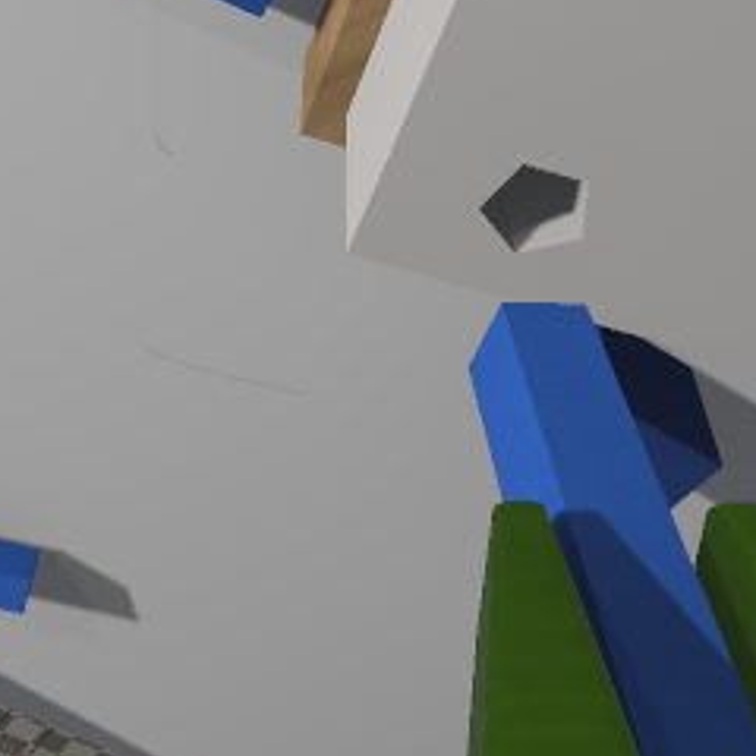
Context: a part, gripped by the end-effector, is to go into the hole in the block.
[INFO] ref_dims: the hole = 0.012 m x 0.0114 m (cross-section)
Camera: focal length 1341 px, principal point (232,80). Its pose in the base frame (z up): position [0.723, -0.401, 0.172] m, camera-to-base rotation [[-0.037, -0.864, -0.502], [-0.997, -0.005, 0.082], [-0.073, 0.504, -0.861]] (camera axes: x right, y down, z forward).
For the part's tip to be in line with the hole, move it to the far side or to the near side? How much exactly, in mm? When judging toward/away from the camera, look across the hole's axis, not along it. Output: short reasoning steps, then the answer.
Leading end at (536,348), hole at (537,210)
Gap along the axis ≈ 30.5 mm
Pushed straight in, it lands at (501,155)
Its miss has a component of 60.2 px to the near side
Scale that way ≈ 7.6 px/mm
Offset = 60.2 / 7.6 = 7.9 mm
=> far side, 7.9 mm

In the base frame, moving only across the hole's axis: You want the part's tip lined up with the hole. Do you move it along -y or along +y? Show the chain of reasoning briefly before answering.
Move right ≈ 2.6 mm, along [0.22, -0.97, 0.00]
Move to the far side ≈ 7.9 mm, along [-0.97, -0.22, 0.00]
y: 2.6 × -0.97 + 7.9 × -0.22 = -4.3 mm
=> -y

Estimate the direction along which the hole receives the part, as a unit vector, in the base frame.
[0.00, 0.00, -1.00]

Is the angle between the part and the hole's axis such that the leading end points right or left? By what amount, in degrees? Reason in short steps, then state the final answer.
Leading end at (536,348)
30 mm back along its center line: (630,627)
If it were straight, that would be at (590,645)
The difference has a component of 42.9 px right
At about 15.1 px/mm, that's 42.9 / 15.1 = 2.8 mm
Its rear end leans asin(2.8 / 30) = 5° that way, so its leading end points left
=> left, 5 degrees

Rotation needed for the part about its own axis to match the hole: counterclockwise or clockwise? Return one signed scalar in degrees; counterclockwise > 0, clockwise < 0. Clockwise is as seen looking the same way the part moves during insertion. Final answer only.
-16

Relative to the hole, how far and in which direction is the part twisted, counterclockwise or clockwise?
It's twisted 16° counterclockwise.

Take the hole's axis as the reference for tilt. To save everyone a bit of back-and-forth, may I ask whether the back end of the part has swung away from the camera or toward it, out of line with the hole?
Toward

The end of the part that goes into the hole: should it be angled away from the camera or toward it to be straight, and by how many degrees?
Toward the camera, 2°

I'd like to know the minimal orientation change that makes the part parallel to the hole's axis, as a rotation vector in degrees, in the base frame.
[-5, -4, 0]

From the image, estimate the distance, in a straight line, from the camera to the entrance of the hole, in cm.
15.1 cm

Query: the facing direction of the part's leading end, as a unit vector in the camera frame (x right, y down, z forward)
[-0.01, -0.45, 0.89]

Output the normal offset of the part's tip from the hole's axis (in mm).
8.3 mm
